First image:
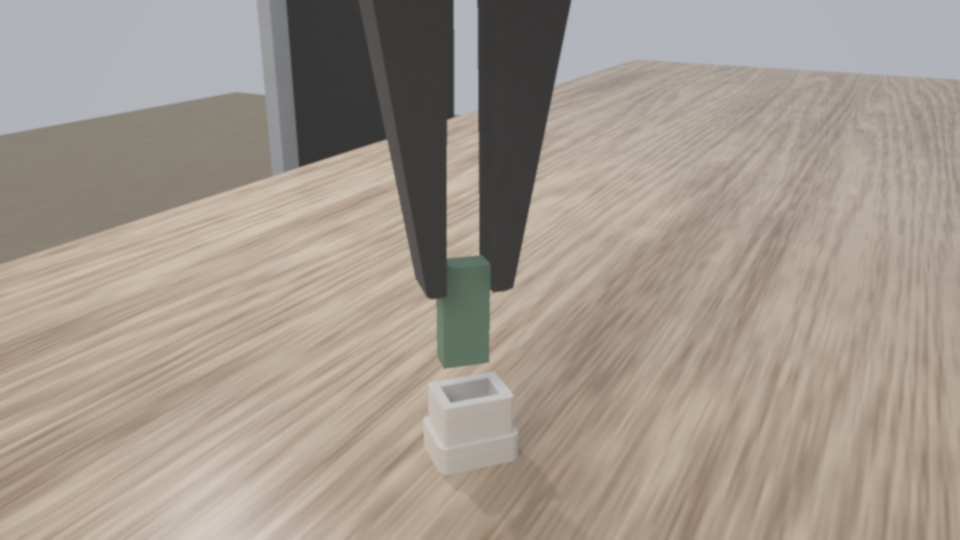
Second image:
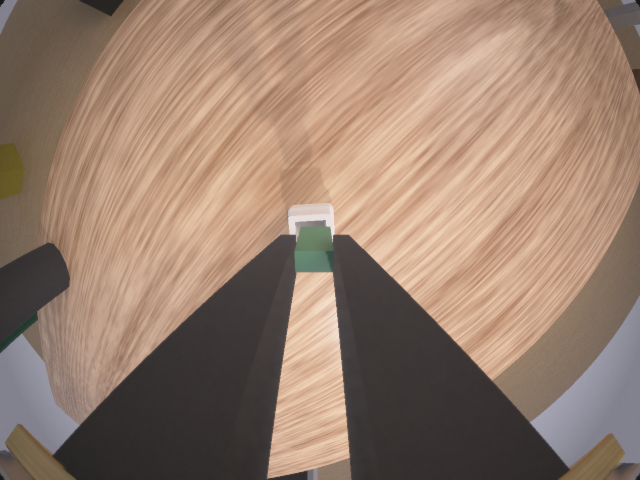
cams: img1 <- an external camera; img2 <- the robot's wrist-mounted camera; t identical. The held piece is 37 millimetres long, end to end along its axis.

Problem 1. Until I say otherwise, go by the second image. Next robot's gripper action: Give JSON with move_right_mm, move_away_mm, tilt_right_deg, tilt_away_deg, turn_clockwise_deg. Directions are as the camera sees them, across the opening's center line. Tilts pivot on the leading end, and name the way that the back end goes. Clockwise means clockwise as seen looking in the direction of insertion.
{"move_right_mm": -3.0, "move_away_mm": 1.8, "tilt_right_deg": 0, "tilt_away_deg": 0, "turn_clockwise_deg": -3}
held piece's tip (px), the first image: (462, 359)
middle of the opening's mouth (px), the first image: (470, 389)
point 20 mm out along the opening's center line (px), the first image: (470, 339)
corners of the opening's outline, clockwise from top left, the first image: (440, 386), (488, 377), (500, 393), (450, 402)
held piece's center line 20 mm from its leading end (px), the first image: (462, 307)
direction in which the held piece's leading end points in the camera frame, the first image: [-0.01, 0.93, 0.36]
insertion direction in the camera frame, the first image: [-0.01, 0.93, 0.36]
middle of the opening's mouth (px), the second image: (310, 230)
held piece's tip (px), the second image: (315, 235)
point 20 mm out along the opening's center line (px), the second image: (309, 241)
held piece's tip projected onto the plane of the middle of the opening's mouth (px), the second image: (315, 228)
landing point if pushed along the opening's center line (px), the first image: (462, 393)
